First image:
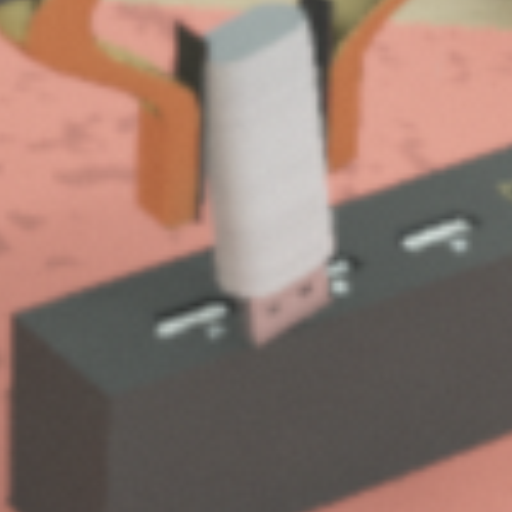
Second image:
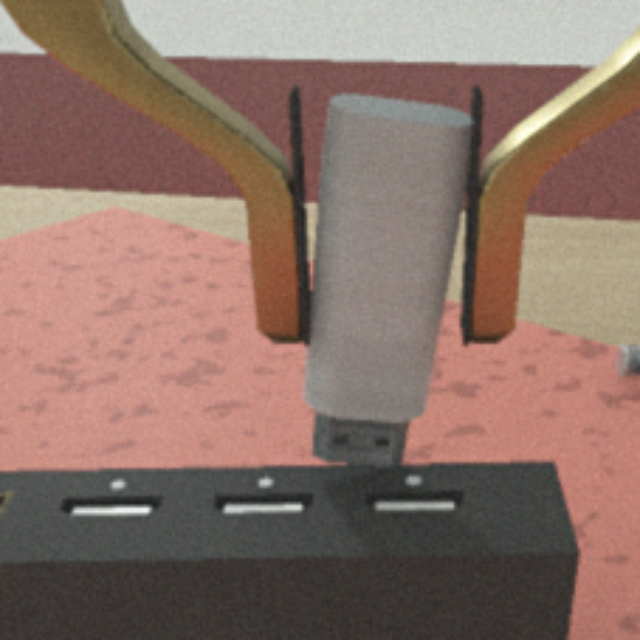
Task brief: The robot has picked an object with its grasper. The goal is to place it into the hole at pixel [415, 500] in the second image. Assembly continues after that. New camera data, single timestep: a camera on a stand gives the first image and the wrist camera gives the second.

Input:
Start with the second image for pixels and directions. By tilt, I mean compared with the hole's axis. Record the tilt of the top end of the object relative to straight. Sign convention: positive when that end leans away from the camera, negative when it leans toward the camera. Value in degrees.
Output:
-2°
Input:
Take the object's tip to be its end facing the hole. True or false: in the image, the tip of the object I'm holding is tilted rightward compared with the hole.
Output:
False
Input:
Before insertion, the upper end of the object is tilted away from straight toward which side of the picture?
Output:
Right
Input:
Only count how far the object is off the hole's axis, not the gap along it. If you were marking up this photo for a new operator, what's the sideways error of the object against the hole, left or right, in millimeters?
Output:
Left, 8 mm
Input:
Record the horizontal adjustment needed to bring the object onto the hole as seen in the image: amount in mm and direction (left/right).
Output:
8 mm right
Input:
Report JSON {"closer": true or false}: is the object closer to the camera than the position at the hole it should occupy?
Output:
{"closer": false}
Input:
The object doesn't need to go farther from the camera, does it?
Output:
No, it doesn't.
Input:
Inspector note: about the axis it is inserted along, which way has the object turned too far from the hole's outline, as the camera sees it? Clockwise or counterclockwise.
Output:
counterclockwise
